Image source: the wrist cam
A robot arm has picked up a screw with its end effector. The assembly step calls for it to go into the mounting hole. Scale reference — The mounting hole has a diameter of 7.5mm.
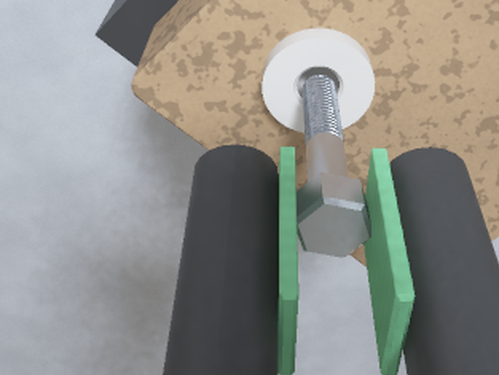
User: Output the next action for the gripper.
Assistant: It's lined up and straight, so guide it straight in.
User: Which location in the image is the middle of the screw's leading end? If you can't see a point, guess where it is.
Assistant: [318, 88]
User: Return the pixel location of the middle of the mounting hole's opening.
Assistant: [318, 87]
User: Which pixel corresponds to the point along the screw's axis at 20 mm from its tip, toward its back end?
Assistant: [326, 161]
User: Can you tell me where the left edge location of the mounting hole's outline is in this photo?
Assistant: [297, 90]
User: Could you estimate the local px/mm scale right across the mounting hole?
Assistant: 5.7
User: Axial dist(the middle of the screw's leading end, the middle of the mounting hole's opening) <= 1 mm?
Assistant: yes
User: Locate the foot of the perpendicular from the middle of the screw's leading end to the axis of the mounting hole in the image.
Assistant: [318, 88]
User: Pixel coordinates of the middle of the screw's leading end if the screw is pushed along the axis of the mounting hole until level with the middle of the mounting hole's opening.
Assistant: [318, 87]
